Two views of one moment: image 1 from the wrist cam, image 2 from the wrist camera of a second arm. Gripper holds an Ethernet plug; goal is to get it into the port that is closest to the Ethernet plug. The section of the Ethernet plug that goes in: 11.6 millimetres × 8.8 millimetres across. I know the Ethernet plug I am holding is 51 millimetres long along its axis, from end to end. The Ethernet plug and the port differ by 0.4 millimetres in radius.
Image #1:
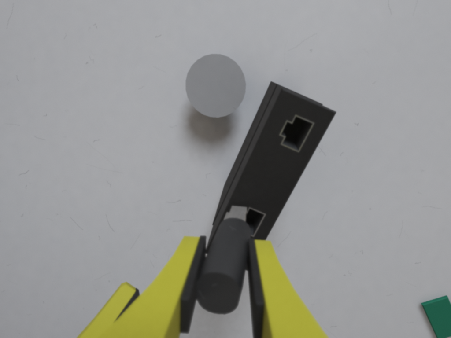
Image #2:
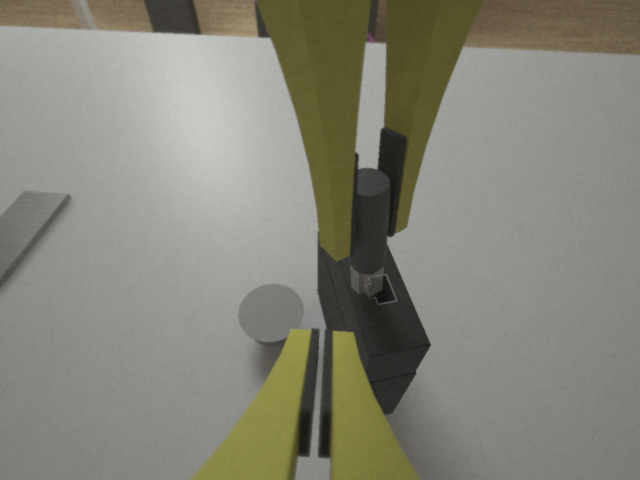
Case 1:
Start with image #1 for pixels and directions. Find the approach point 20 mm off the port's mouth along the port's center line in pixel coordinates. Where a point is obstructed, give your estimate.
(250, 247)

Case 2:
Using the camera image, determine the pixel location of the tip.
(238, 218)

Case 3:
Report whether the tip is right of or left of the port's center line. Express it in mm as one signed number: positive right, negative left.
-5.9

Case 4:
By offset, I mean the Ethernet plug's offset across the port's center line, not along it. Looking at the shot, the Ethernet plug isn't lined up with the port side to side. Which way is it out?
Left

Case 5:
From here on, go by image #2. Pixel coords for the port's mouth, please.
(382, 289)

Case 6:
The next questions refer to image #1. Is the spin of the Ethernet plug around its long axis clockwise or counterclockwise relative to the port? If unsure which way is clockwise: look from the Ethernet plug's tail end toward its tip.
Counterclockwise

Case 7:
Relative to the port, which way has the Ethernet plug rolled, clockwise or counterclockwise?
Counterclockwise

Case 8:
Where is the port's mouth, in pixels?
(251, 222)

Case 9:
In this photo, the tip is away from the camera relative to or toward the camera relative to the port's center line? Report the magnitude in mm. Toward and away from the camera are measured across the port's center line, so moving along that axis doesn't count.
3.5 mm toward

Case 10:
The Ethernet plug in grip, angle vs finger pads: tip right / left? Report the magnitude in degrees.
7 degrees right

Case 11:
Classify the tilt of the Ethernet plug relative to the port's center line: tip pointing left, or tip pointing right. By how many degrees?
3 degrees right

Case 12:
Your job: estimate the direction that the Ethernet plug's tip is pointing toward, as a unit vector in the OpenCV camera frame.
[0.16, -0.22, 0.96]

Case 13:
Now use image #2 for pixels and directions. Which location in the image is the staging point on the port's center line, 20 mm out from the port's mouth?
(389, 259)

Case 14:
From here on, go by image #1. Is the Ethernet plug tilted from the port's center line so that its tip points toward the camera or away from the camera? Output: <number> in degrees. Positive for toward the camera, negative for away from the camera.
-6

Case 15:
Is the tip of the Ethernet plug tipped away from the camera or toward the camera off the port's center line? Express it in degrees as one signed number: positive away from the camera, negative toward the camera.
6

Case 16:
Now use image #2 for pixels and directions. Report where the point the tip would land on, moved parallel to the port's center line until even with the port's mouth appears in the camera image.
(365, 289)

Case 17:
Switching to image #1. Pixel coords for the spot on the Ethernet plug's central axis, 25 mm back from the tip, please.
(231, 245)

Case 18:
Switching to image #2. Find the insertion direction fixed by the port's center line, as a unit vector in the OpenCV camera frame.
[-0.01, 0.64, 0.77]

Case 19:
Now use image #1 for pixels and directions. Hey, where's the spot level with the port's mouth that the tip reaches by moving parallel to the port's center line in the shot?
(239, 214)

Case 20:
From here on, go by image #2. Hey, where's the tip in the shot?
(366, 284)

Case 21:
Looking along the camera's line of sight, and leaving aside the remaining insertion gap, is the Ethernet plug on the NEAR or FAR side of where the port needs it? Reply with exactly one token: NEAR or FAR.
NEAR
